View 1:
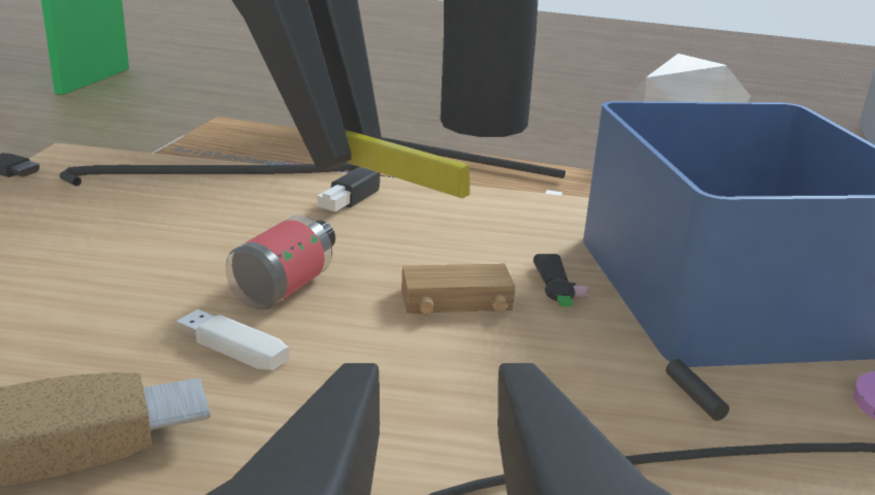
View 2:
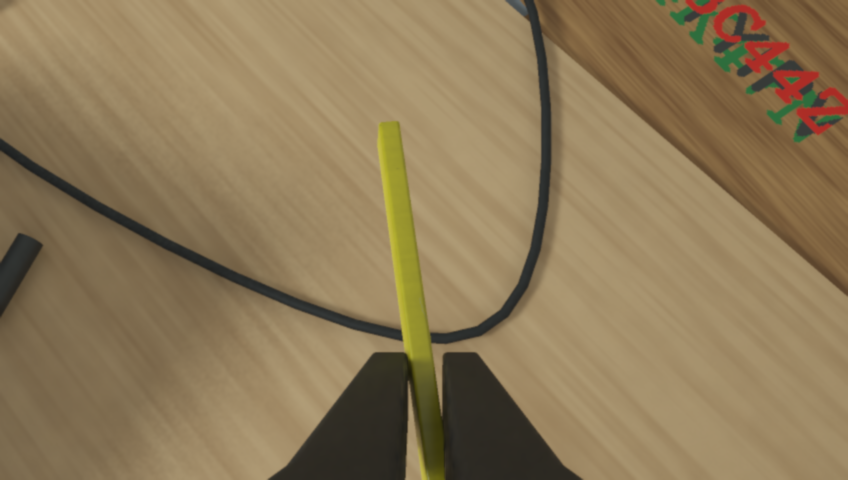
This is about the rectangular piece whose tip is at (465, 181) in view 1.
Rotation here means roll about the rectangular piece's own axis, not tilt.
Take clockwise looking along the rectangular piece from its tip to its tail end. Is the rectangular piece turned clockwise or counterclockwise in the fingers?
Counterclockwise
